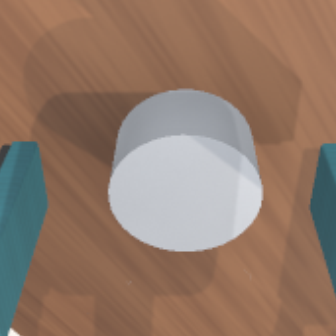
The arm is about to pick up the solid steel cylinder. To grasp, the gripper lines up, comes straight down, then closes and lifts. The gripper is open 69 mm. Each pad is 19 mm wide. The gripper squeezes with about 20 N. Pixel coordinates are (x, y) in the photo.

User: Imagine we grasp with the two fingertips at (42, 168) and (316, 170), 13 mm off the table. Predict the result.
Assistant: It's held firmly, and lifts cleanly.
